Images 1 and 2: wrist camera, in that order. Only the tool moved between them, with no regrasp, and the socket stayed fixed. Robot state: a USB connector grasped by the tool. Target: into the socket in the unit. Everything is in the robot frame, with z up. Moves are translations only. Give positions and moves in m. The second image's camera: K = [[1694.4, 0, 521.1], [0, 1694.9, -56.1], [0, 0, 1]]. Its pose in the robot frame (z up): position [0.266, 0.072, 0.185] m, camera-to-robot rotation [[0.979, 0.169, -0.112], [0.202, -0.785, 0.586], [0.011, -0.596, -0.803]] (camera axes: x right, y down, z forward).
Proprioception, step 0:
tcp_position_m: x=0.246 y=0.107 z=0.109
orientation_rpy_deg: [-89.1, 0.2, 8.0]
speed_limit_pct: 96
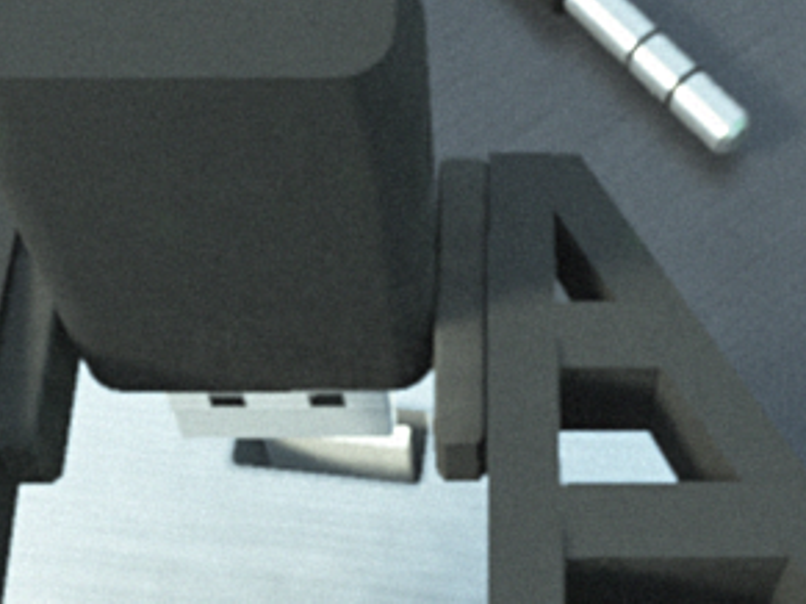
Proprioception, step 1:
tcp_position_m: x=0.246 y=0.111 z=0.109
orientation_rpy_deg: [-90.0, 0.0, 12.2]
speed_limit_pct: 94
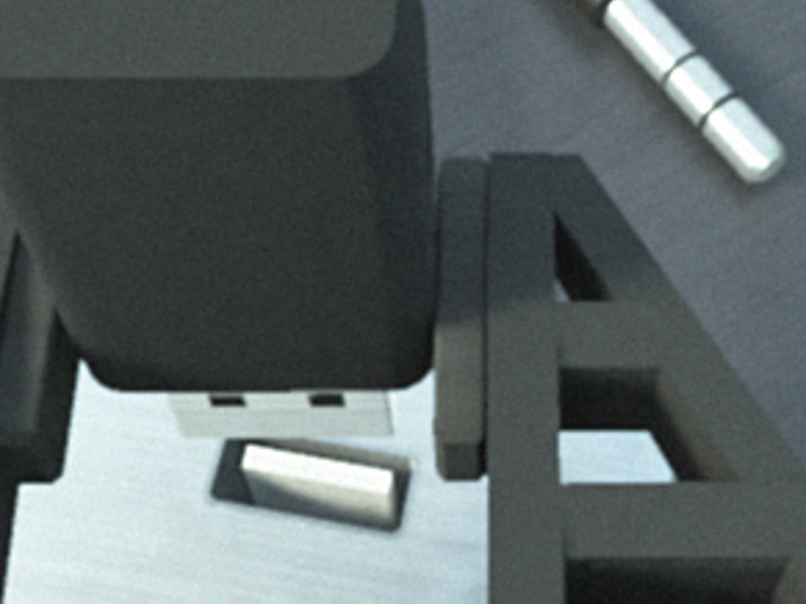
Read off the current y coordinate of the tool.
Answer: 0.111 m
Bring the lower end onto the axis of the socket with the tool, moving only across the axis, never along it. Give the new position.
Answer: x=0.246 y=0.112 z=0.109
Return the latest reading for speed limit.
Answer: 94%
